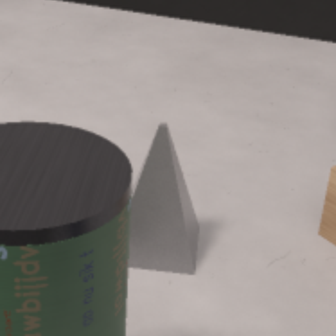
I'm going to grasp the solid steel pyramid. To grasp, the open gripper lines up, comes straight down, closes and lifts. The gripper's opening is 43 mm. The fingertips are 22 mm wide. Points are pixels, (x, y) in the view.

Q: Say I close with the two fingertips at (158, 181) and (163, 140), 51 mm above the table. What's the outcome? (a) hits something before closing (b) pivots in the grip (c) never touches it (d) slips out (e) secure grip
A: e
